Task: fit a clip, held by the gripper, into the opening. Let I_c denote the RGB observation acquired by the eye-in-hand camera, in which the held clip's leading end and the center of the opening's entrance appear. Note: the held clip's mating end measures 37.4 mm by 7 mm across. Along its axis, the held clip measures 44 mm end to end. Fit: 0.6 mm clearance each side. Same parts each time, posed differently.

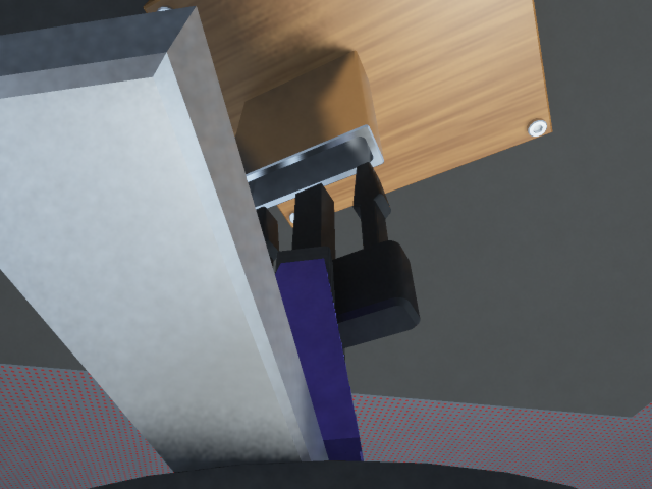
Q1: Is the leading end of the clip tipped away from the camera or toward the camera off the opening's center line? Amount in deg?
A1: 3° toward

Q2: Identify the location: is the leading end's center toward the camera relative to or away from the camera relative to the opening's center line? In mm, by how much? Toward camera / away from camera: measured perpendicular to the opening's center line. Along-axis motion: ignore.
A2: 2 mm away

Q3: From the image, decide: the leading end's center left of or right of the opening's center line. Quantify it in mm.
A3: 4 mm right
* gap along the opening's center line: 7 mm

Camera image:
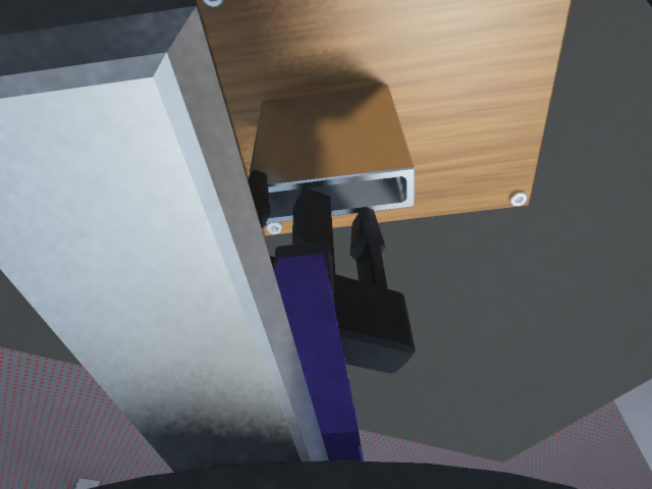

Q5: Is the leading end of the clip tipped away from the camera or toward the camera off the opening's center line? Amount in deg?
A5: 1° toward

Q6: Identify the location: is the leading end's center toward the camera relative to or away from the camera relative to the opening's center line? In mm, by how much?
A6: 0 mm

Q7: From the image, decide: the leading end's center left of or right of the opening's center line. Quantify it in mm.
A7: 5 mm left
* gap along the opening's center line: 0 mm

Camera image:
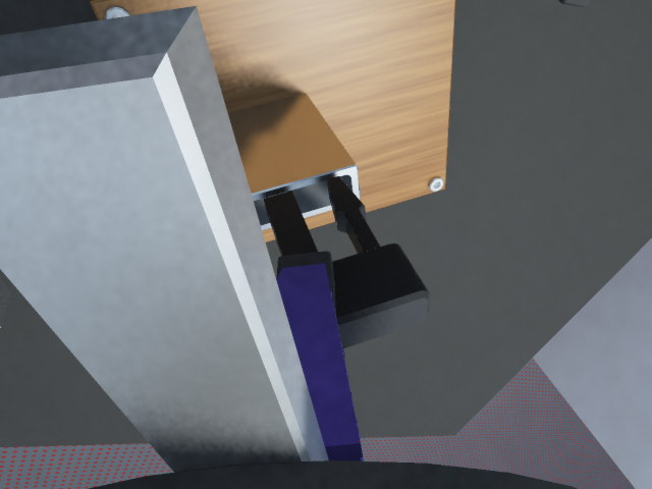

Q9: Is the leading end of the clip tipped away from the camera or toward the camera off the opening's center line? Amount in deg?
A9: 3° toward

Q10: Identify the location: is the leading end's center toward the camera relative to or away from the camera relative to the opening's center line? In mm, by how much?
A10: 2 mm toward

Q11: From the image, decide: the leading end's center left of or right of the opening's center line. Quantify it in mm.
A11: 1 mm left
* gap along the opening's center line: 2 mm

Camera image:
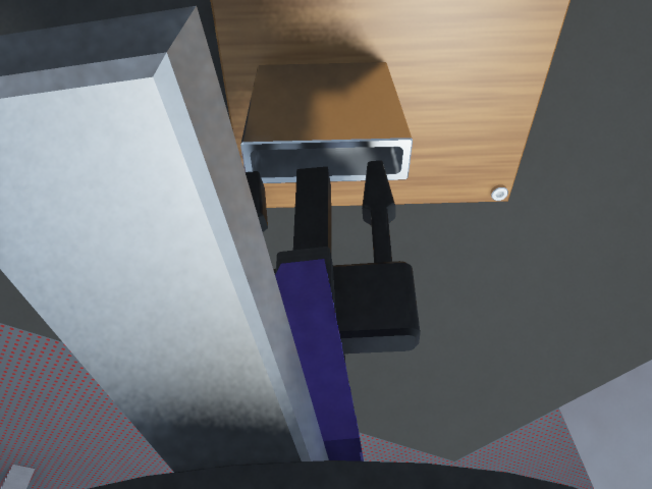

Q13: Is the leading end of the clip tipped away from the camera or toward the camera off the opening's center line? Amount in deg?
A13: 14° toward

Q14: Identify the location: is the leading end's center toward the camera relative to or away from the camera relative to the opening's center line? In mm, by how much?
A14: 0 mm

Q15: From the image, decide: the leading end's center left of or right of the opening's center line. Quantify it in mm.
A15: 3 mm left
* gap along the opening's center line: 6 mm

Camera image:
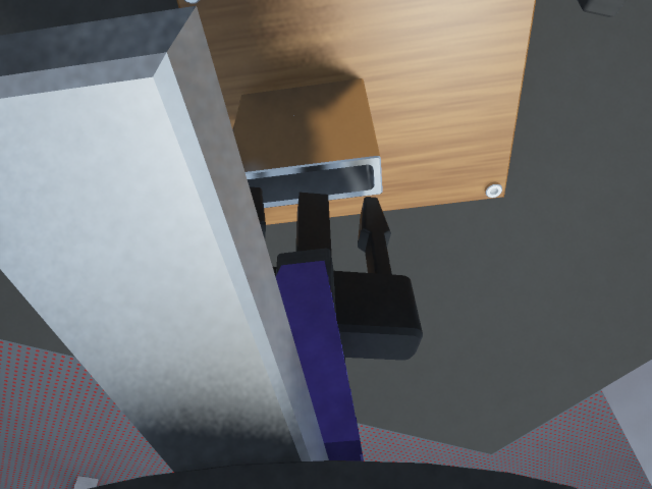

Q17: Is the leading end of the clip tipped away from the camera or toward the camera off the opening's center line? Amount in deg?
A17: 0°

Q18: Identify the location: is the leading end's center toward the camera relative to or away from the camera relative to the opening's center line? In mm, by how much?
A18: 0 mm

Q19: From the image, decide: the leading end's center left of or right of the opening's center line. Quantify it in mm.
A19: 2 mm right
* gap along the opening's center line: 7 mm

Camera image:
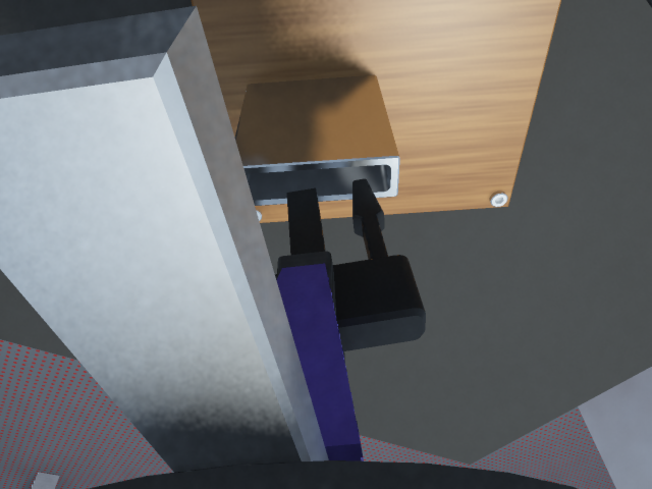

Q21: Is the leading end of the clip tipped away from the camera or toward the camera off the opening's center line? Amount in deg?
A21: 2° toward

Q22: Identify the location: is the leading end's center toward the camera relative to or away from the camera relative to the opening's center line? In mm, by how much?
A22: 4 mm away

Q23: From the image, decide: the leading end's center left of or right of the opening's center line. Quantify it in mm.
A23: 3 mm left
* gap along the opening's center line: 1 mm

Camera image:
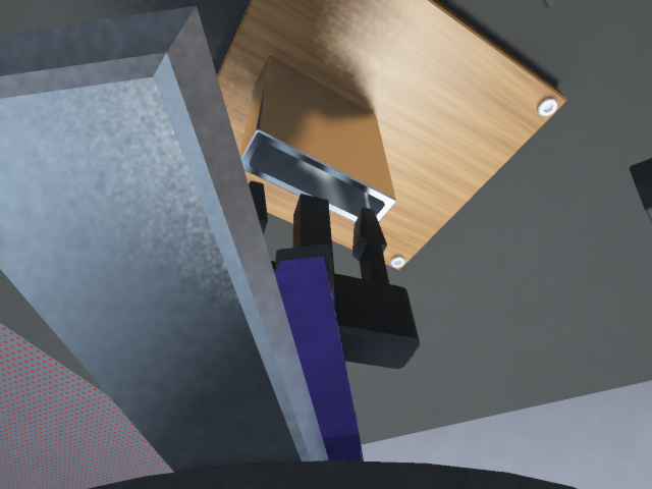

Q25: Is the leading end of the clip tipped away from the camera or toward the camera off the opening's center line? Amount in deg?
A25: 1° away

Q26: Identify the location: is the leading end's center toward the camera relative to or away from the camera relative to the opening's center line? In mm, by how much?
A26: 3 mm away

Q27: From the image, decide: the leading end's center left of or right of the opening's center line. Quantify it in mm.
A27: 3 mm left
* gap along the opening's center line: 6 mm

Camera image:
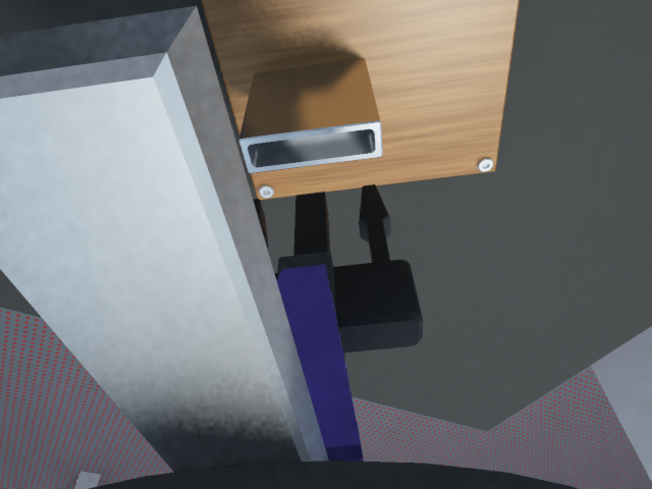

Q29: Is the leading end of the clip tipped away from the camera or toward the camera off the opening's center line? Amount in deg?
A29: 0°

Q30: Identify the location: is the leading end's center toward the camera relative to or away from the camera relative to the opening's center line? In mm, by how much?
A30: 0 mm

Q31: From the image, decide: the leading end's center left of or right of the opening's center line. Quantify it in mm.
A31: 0 mm
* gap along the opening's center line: 28 mm
